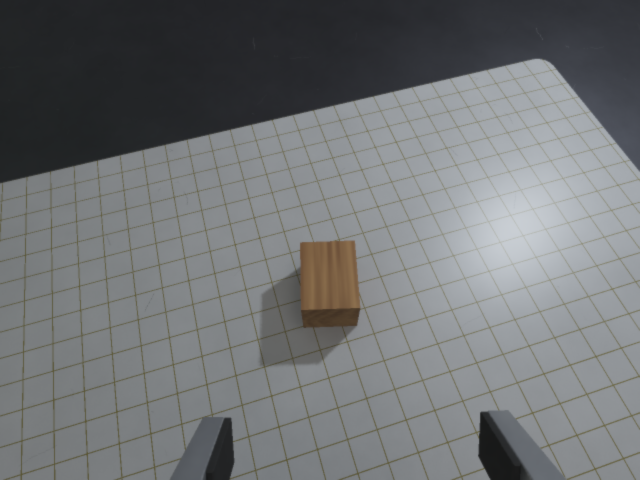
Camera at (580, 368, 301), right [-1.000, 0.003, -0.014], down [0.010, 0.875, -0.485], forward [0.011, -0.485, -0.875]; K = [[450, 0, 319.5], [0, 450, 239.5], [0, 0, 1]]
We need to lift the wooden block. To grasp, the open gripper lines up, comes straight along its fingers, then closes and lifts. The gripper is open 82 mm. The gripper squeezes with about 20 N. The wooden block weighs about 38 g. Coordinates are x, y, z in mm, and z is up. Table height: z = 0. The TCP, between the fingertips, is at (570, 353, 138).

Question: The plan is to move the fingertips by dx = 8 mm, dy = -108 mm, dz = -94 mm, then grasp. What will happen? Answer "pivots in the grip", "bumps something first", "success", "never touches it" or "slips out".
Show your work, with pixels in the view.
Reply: Open fingertips: (263, 268) and (393, 265)
Their height above the table: 43 mm
Way in: clear.
Between the pads: nothing. They close 4 mm short of it.
Answer: never touches it
